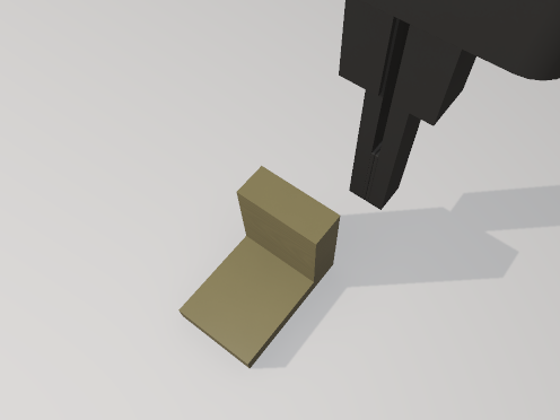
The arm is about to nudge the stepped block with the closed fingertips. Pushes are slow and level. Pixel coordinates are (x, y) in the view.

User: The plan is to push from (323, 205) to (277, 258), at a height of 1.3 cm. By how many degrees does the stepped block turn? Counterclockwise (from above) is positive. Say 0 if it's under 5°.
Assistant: 0
